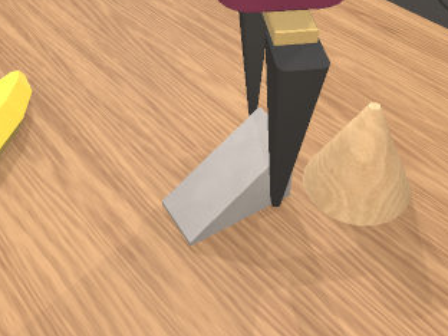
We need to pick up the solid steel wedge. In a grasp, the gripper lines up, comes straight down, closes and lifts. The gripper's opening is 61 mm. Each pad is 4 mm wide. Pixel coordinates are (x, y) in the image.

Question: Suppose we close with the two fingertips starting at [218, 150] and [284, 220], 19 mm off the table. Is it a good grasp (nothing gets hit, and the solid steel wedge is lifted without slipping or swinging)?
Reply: Yes
